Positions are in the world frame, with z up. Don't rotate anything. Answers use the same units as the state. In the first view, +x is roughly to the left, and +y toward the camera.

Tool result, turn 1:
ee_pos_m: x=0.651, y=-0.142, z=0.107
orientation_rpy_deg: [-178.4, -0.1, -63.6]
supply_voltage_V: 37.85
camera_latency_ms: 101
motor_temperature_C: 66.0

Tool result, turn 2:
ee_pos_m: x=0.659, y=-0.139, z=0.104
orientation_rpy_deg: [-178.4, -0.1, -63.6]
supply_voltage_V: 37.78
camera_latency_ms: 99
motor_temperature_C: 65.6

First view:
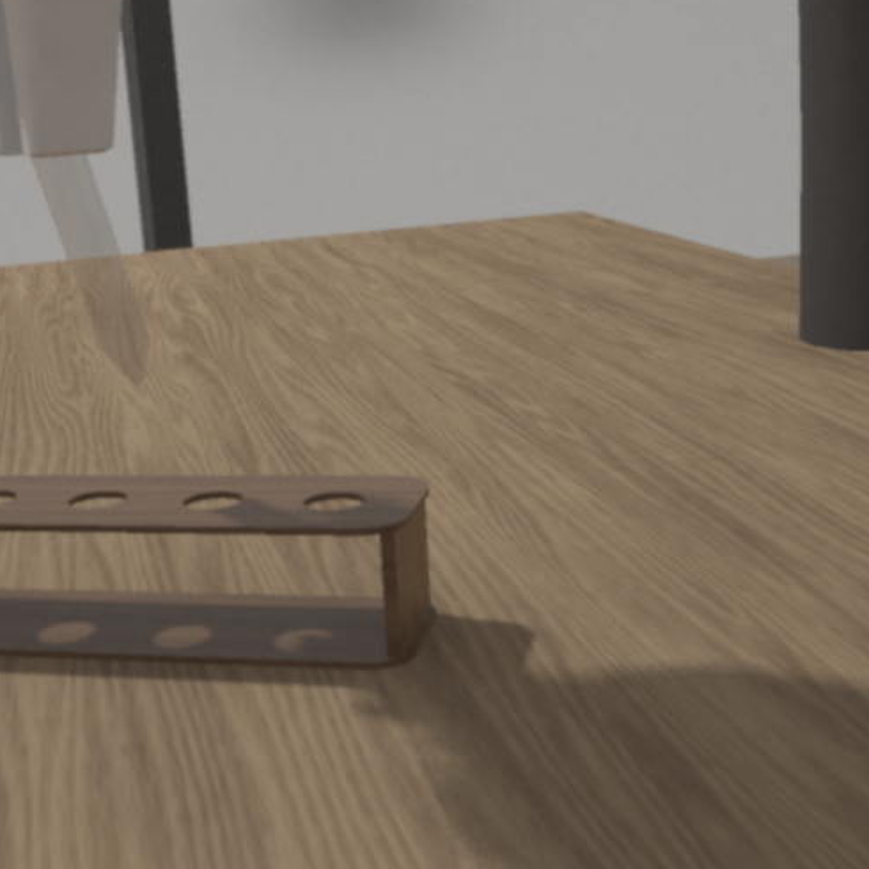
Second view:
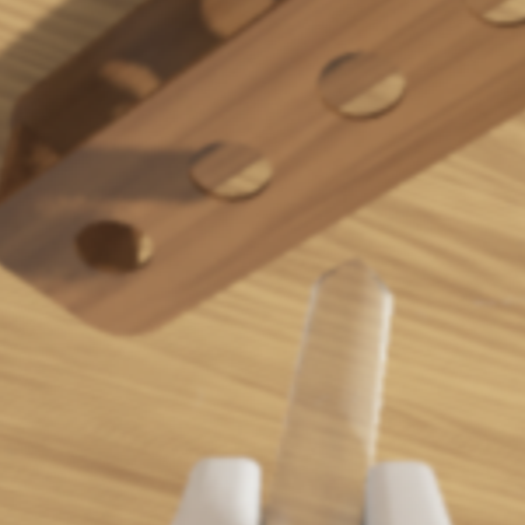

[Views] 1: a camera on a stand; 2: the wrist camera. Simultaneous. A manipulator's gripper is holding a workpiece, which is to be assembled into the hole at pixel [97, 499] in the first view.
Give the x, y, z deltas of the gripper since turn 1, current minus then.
x=0.008, y=0.003, z=-0.003
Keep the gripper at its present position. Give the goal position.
x=0.659, y=-0.139, z=0.104
